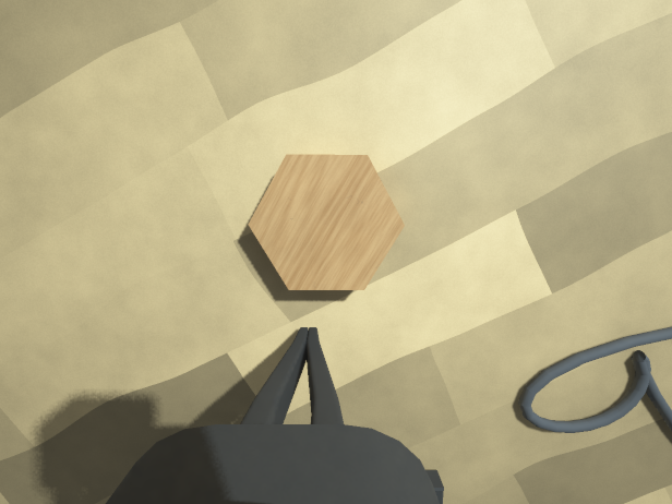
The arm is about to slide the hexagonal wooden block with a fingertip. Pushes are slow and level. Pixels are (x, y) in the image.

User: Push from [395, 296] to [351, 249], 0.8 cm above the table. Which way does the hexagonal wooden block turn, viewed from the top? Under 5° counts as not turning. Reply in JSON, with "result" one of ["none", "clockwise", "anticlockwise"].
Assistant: {"result": "none"}
